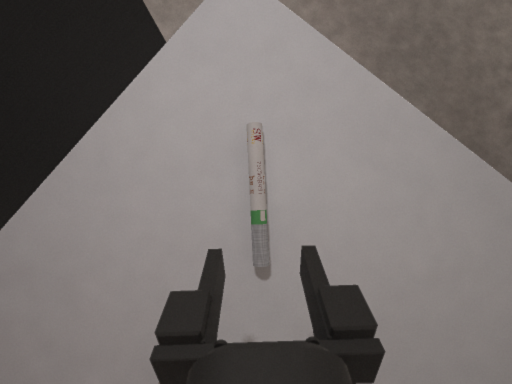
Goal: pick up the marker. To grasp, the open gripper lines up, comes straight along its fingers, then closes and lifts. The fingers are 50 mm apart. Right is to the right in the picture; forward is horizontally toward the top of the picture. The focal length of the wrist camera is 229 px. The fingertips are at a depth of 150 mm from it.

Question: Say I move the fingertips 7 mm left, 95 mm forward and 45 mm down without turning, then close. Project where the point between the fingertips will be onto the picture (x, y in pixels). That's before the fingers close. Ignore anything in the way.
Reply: (253, 138)

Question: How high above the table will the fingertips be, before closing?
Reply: 39 mm

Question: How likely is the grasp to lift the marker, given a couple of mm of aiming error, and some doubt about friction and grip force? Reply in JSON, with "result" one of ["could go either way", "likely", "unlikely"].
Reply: {"result": "unlikely"}

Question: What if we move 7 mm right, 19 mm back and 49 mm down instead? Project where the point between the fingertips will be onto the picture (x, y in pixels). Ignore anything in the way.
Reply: (269, 269)

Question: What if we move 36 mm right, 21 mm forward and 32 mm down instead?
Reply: (306, 224)

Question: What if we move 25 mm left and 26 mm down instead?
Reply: (229, 252)

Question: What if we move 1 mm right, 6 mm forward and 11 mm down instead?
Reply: (262, 248)
